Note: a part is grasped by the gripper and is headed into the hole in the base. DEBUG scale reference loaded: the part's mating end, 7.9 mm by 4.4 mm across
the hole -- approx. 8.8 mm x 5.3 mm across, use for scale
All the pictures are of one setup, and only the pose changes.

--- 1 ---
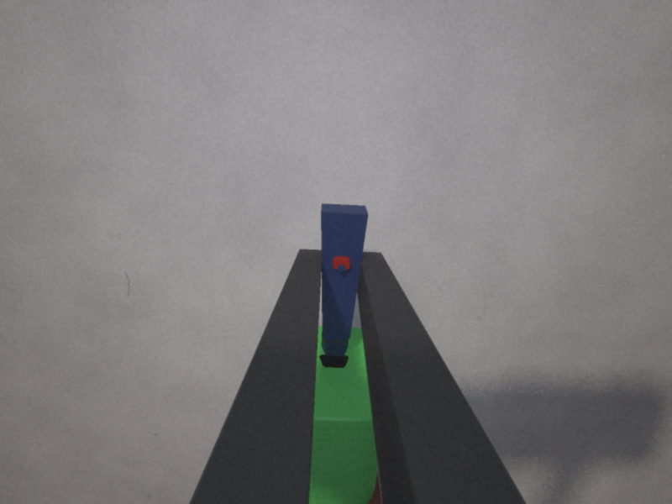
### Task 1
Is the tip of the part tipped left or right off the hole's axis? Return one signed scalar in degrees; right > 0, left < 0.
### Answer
0

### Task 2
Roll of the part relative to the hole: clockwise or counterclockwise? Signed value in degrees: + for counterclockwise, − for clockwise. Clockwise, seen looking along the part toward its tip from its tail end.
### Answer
0

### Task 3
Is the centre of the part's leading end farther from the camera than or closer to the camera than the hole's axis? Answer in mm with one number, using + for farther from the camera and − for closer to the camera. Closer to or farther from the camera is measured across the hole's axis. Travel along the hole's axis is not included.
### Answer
0

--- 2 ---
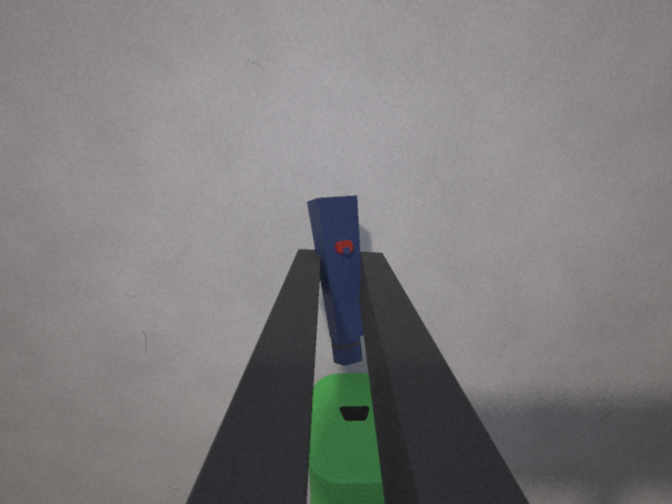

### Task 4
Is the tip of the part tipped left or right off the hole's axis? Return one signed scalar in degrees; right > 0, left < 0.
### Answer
7

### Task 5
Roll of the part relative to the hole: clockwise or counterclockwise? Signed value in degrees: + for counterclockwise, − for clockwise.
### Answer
26

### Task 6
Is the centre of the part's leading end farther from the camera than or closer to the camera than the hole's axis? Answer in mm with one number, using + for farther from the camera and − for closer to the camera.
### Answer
-2

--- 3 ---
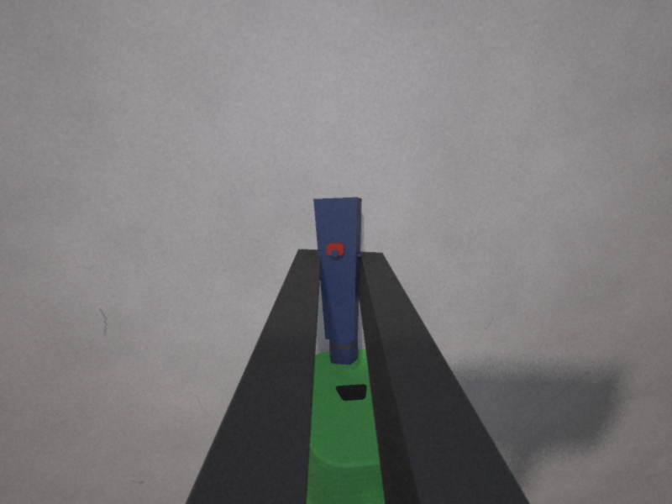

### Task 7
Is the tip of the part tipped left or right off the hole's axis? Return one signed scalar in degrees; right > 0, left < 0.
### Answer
6

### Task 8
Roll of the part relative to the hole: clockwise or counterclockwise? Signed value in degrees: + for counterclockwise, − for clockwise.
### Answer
-22

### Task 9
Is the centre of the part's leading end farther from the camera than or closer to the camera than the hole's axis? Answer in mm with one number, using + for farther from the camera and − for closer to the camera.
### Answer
1

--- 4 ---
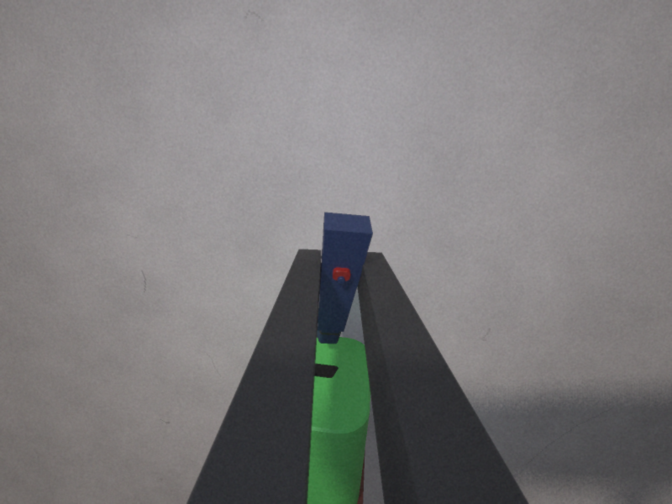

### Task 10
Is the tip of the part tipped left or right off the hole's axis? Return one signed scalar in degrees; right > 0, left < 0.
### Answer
-4

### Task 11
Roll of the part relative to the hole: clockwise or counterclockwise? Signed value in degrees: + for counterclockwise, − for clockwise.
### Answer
9

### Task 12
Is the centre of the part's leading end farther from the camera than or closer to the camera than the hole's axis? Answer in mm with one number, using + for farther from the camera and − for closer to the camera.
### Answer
6

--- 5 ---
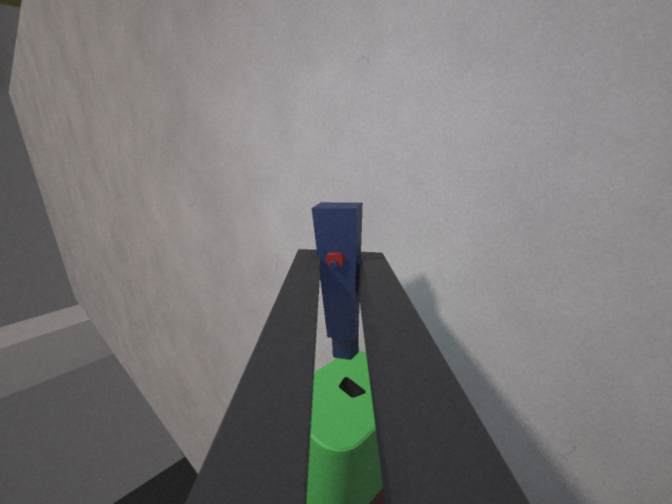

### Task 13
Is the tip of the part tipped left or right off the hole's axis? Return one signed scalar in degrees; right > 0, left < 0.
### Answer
6

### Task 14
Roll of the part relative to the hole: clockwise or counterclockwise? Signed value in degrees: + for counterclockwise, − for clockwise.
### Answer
29

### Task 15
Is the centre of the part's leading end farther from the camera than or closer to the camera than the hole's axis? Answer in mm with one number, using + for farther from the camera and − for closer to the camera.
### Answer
-3

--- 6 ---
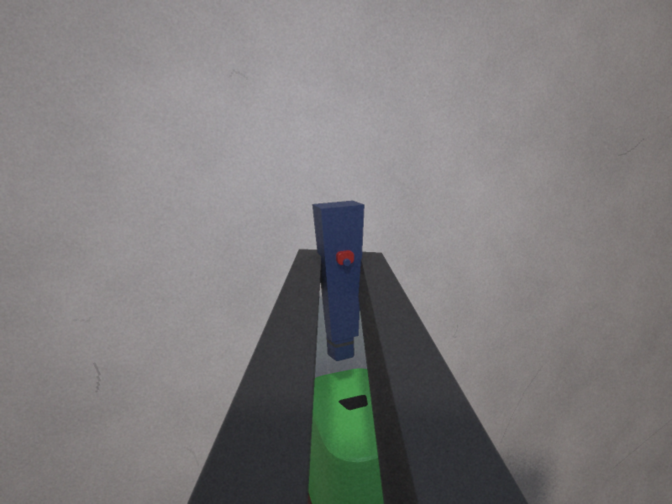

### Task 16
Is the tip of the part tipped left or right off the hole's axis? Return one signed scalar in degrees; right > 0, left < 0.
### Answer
1

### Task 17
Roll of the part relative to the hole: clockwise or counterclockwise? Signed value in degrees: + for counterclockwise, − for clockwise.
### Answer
1

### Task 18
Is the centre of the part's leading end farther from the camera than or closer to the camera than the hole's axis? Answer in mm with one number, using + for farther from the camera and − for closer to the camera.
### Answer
-1

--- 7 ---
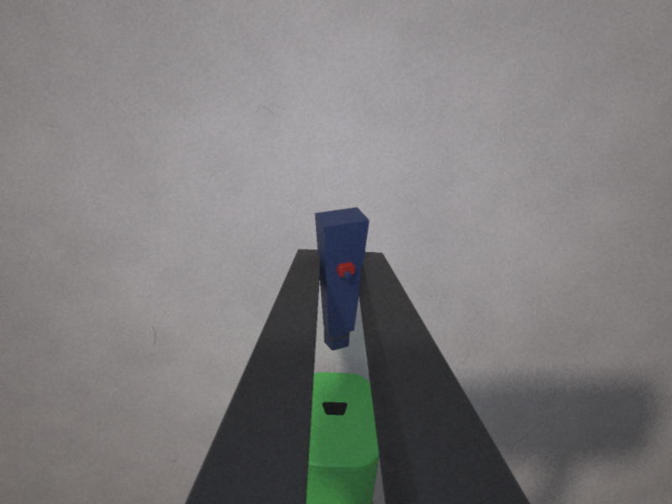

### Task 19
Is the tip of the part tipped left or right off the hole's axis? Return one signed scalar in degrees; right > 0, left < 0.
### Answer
2

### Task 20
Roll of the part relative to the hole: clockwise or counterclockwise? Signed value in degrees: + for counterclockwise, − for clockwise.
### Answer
19

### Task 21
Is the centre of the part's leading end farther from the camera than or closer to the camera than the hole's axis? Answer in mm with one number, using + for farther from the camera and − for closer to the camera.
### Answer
-2
